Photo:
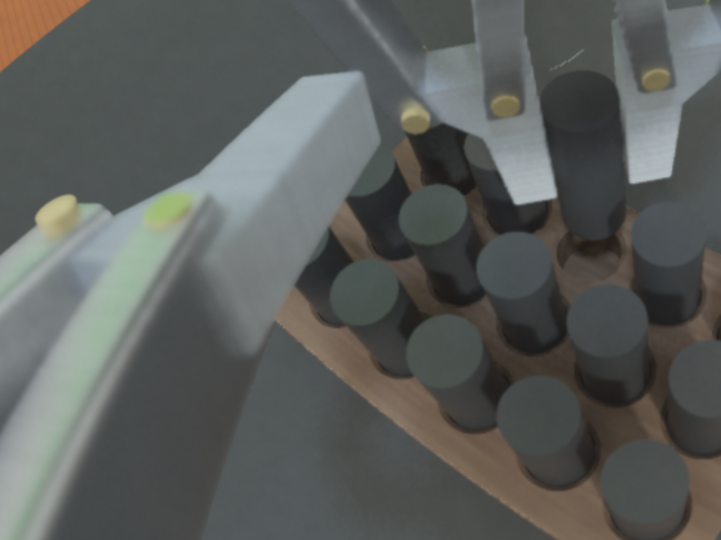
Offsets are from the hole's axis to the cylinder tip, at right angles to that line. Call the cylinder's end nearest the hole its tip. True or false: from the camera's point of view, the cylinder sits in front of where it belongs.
False

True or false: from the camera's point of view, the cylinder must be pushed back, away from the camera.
False

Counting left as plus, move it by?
3 mm

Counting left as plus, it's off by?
-3 mm
